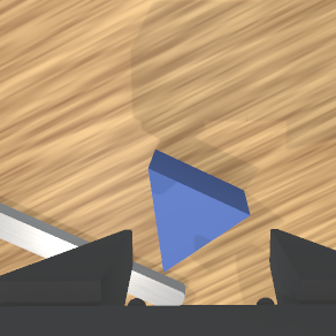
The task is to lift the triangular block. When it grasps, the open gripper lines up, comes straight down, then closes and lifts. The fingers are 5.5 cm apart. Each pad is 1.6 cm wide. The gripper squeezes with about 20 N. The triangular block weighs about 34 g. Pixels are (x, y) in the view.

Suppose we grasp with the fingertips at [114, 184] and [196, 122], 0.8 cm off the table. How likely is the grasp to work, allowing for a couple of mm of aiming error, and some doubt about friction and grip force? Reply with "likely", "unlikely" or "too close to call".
too close to call
